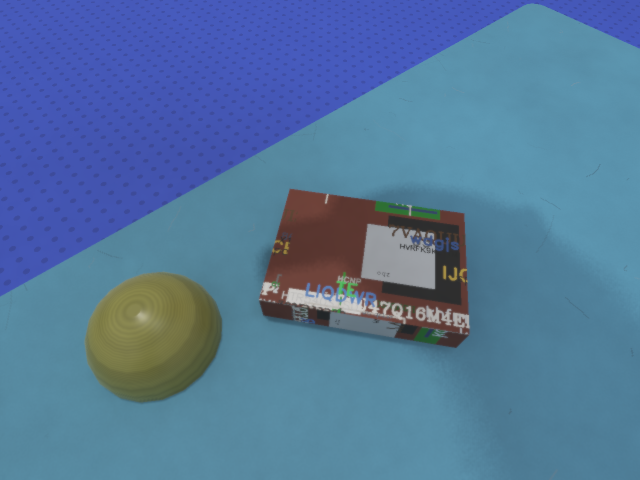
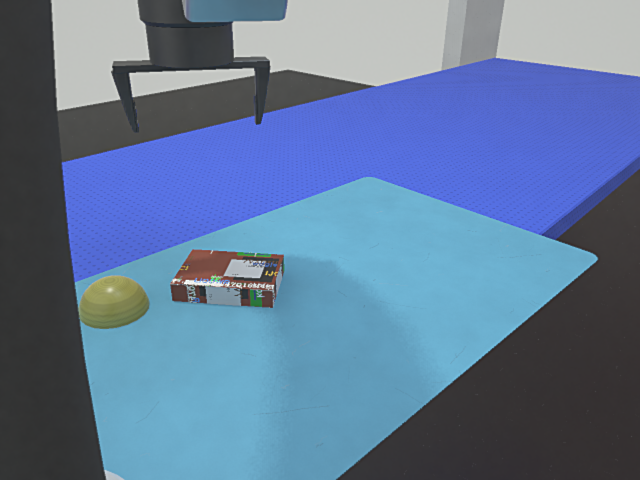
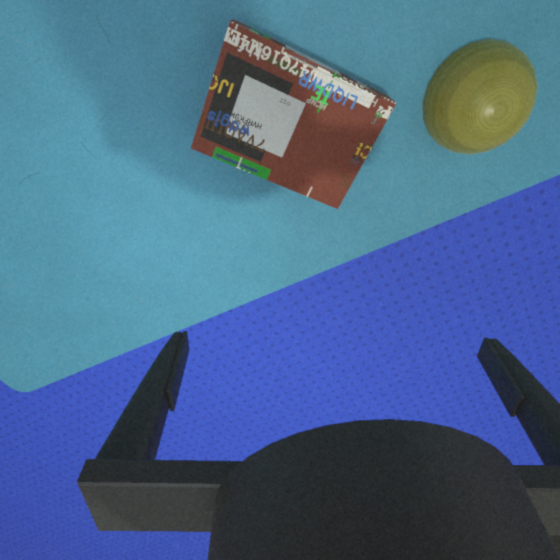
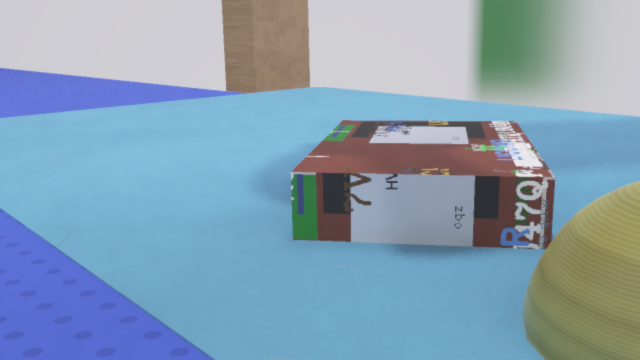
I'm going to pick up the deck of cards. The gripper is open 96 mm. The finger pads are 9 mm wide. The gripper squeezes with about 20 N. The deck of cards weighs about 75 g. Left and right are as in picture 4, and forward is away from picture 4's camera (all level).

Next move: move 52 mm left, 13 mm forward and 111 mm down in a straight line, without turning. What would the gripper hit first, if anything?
Nothing
